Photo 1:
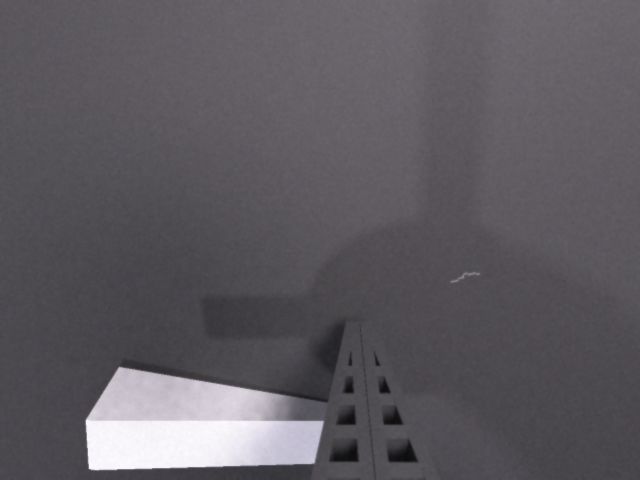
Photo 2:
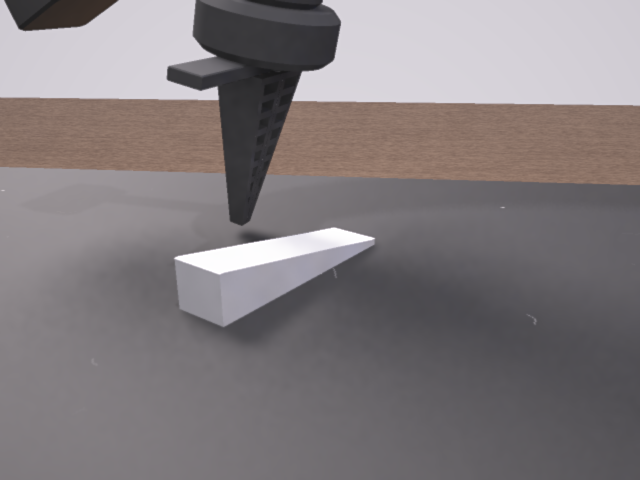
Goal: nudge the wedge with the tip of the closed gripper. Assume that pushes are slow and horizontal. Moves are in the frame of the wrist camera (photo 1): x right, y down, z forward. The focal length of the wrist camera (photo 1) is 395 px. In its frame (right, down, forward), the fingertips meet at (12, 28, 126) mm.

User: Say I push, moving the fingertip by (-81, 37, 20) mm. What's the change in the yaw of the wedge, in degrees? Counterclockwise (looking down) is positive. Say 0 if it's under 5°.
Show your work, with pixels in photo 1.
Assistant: The push goes from (359, 328) to (134, 416).
In photo 1, it goes mostly left.
The center of mass is at (217, 425). Projected to the push's height, it's at (218, 420).
The push's line passes above the center of mass.
Pushing left, above the center of mass, turns it counterclockwise.
Answer: 24
